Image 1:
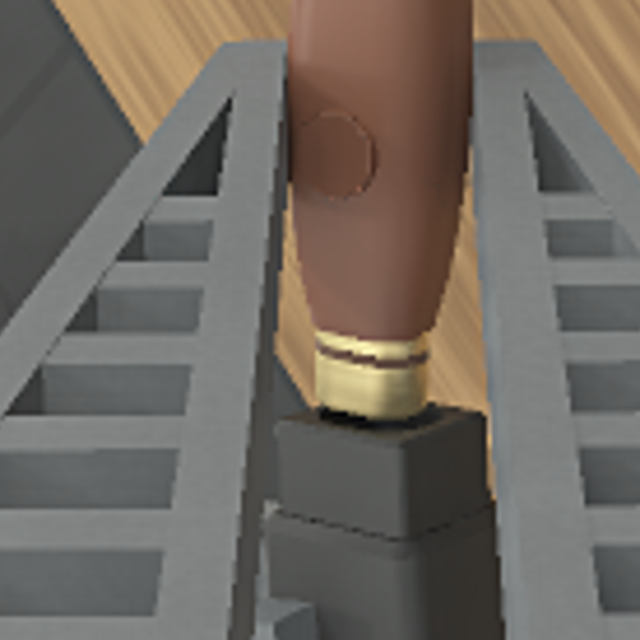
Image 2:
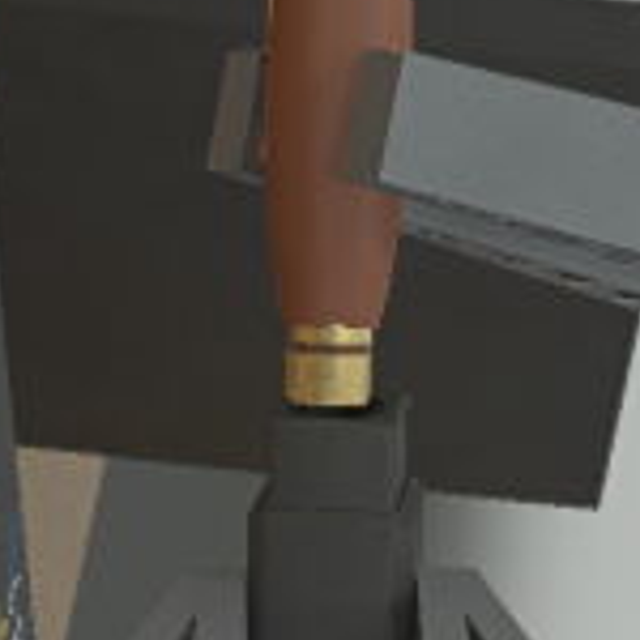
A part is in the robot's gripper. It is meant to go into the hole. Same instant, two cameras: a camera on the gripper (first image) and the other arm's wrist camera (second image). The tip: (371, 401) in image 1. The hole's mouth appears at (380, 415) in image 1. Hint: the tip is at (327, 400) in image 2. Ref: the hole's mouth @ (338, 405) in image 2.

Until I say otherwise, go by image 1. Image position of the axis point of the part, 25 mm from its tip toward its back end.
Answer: (380, 74)
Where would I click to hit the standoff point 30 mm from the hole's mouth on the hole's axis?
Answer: (357, 12)
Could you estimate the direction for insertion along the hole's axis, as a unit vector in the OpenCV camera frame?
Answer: [0.06, 0.99, 0.11]
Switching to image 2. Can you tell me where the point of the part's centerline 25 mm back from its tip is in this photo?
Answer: (337, 79)
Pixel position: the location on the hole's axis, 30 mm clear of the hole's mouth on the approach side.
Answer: (342, 19)
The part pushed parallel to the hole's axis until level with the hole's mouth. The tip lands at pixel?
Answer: (327, 408)
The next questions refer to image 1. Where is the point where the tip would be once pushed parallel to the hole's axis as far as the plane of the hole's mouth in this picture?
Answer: (371, 410)
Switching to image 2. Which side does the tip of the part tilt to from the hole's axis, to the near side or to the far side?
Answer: near side
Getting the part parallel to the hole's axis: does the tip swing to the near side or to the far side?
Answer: far side
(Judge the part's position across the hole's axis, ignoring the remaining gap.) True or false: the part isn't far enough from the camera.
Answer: True
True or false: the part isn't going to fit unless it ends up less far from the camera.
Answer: False
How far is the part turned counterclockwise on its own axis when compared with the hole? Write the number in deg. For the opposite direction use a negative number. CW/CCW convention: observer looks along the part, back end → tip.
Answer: 11
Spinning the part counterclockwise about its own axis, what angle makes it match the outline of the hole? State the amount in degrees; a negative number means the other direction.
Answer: -11
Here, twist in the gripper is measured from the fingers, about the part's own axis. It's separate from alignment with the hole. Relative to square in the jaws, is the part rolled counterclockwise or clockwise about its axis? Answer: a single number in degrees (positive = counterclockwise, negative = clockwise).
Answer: -31
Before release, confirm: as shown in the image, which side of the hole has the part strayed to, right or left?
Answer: Left
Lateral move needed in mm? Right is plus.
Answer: 1 mm
